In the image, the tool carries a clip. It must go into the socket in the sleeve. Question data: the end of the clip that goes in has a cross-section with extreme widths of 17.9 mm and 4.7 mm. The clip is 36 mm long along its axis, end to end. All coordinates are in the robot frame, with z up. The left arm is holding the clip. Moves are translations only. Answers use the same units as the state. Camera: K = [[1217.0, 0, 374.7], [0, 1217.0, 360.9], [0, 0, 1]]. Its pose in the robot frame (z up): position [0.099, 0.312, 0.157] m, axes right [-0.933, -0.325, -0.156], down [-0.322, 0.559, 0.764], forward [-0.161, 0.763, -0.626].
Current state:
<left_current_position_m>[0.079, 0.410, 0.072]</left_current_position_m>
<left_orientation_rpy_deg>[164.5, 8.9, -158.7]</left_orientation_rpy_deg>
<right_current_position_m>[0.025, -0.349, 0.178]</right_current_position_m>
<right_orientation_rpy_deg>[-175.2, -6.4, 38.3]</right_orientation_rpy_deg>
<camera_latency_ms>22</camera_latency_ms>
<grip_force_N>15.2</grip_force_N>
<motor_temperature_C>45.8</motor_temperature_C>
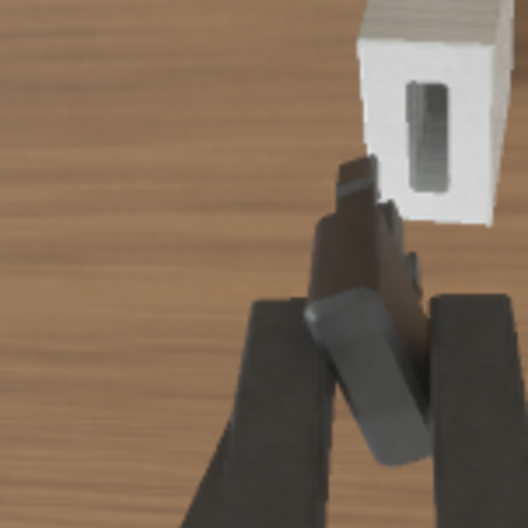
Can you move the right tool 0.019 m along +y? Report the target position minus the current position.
[0.000, 0.019, 0.000]
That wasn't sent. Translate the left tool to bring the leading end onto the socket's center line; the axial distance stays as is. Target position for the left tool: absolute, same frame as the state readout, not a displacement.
[0.075, 0.410, 0.072]
